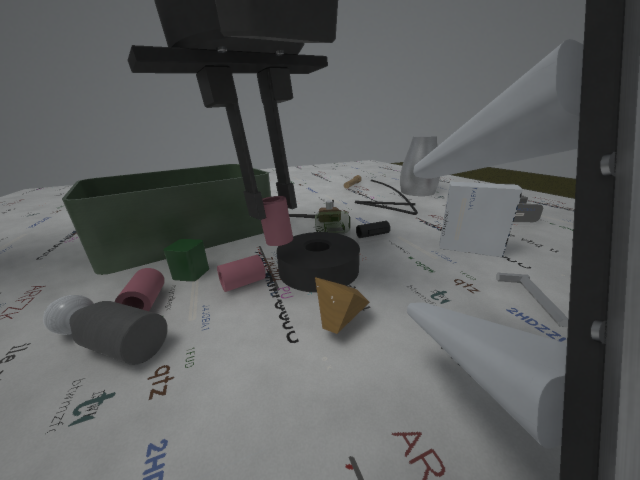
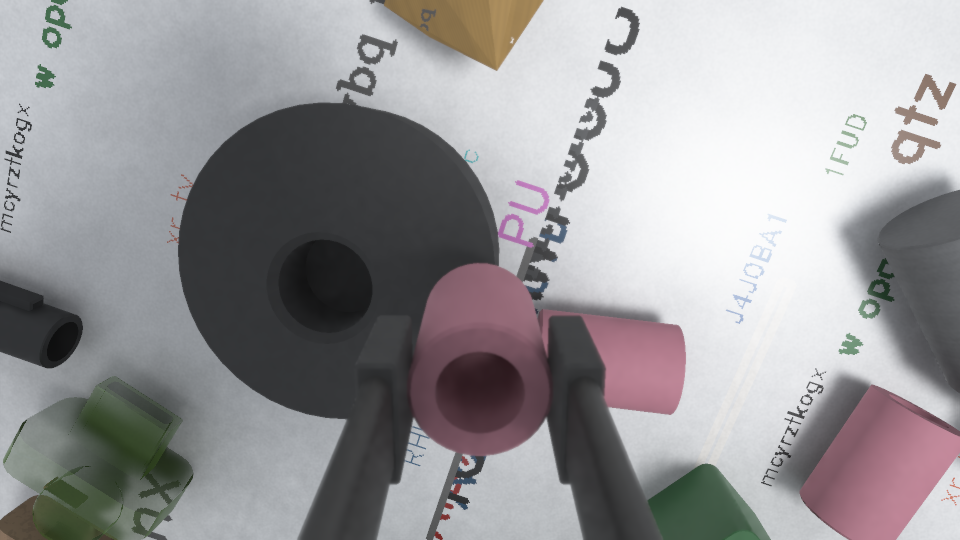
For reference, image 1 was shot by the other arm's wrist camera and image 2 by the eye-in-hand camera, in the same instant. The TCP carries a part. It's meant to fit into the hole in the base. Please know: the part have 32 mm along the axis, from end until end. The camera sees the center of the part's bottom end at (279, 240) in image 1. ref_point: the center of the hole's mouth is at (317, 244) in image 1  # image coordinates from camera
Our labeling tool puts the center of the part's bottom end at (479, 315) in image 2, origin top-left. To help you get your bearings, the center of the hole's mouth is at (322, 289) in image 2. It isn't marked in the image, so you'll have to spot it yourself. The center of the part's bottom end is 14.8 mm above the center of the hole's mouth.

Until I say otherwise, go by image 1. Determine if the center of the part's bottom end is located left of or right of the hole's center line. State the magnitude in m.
0.0297 m left

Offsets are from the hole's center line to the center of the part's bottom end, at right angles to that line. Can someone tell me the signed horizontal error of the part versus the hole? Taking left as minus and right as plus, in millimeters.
-29.7 mm

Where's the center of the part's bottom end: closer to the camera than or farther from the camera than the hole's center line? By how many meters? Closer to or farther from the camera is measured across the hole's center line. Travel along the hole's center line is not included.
0.0187 m closer

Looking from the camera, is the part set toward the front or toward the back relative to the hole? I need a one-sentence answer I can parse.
It is set toward the front.

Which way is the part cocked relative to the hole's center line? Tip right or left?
right

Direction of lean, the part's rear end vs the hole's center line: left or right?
left

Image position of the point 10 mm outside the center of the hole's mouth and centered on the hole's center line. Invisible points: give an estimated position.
(316, 234)

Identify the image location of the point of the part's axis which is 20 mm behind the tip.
(274, 215)

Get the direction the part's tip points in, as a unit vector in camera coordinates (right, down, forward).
[0.13, 0.91, 0.40]

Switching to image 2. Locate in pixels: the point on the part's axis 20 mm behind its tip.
(479, 359)

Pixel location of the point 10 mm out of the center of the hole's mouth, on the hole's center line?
(306, 300)

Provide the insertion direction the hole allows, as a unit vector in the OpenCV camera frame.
[0.07, -0.20, 0.98]

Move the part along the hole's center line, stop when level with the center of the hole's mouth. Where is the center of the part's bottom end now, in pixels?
(485, 296)

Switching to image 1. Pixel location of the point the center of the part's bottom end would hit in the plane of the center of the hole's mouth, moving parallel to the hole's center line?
(281, 257)

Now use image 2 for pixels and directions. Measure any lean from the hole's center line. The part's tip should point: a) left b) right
b

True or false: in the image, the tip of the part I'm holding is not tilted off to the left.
False
